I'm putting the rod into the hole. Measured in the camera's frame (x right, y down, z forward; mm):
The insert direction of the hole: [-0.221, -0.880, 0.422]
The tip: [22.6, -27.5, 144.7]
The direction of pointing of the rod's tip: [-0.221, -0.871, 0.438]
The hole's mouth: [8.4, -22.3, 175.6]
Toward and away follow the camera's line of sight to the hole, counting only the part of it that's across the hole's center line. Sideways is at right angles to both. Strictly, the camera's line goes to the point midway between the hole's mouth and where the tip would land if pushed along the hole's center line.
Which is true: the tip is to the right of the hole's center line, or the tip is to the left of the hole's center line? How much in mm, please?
right, 19 mm
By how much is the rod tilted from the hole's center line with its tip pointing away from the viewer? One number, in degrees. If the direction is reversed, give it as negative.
1
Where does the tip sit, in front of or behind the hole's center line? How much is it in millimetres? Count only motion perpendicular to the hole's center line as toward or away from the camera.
in front, 26 mm
